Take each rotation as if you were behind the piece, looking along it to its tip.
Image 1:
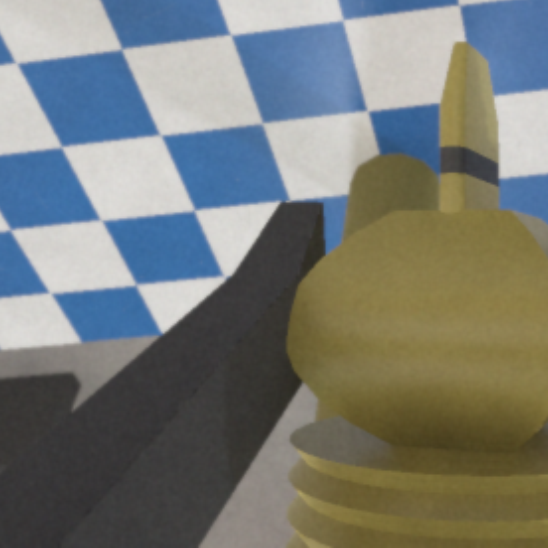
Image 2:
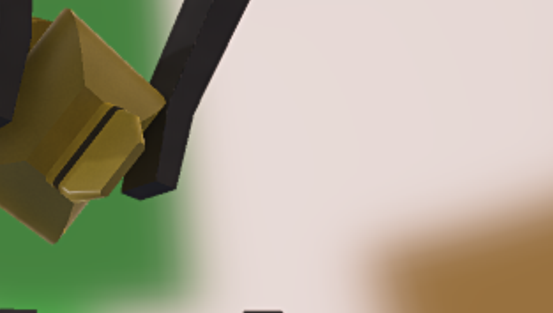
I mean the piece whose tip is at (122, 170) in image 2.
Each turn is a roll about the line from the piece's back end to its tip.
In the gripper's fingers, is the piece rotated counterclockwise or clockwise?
counterclockwise
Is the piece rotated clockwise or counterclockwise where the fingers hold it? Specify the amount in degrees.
counterclockwise, 15 degrees
